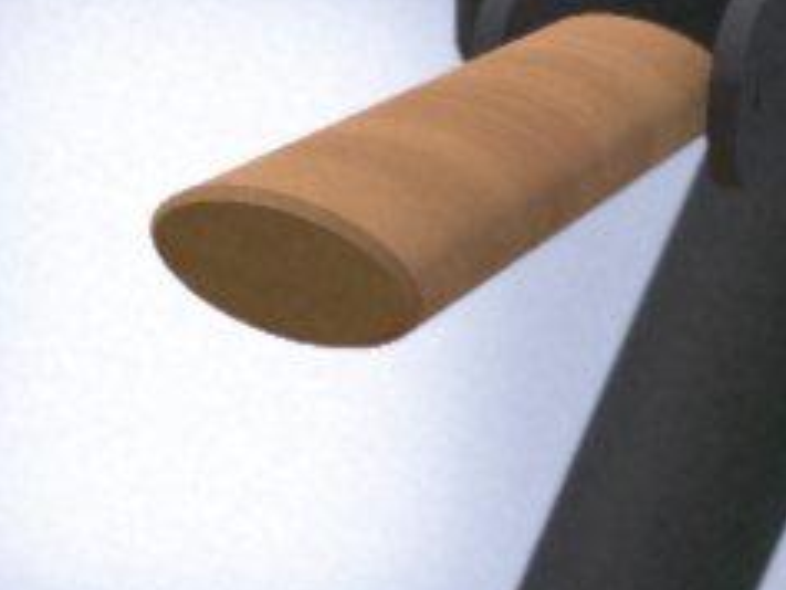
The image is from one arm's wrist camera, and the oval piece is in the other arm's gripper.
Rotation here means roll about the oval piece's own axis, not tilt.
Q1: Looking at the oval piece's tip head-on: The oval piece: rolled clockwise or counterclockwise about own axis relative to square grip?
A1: clockwise
